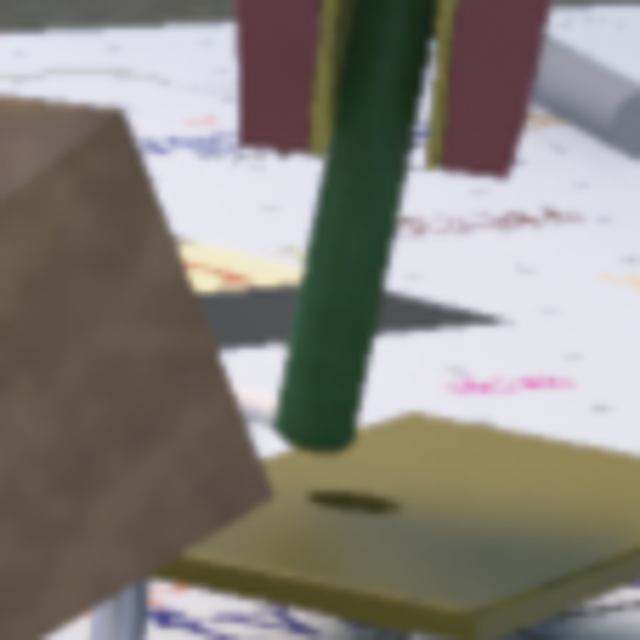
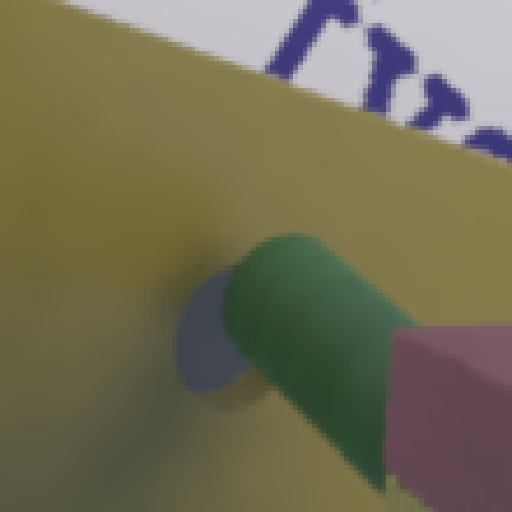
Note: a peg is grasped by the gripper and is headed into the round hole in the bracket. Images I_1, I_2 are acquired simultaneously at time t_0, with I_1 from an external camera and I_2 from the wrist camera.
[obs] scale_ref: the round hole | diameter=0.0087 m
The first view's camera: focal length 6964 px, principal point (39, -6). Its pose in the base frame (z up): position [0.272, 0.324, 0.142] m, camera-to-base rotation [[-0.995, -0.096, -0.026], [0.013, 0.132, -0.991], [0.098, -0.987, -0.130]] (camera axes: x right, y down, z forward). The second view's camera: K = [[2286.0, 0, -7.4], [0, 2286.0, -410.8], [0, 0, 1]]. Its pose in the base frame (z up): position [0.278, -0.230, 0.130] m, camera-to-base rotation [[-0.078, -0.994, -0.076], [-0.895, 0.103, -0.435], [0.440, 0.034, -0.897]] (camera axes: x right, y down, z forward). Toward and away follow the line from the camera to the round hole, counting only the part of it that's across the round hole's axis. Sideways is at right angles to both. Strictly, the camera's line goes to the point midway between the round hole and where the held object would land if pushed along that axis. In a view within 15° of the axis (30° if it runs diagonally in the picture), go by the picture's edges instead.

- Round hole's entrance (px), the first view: (353, 502)
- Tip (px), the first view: (311, 442)
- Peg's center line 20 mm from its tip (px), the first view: (352, 232)
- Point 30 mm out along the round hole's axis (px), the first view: (388, 174)
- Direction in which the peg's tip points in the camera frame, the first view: [-0.18, 0.95, 0.25]
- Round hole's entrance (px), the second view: (237, 337)
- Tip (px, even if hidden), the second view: (277, 293)
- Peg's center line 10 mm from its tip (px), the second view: (361, 371)
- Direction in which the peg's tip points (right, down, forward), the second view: [-0.33, -0.12, 0.94]
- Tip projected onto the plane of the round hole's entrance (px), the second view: (229, 266)
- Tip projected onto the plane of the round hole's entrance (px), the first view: (305, 498)

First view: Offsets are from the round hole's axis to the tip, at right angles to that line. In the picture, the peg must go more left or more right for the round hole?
More right

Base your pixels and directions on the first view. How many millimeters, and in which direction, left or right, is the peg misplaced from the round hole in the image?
4.4 mm, left

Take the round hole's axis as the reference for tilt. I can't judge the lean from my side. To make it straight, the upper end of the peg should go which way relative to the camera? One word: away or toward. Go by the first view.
away

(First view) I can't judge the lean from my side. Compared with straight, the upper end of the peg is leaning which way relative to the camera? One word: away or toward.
toward

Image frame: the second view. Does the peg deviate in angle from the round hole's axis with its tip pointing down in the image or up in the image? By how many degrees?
8° up

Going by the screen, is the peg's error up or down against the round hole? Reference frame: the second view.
The error is up on the screen.

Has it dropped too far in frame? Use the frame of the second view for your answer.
No
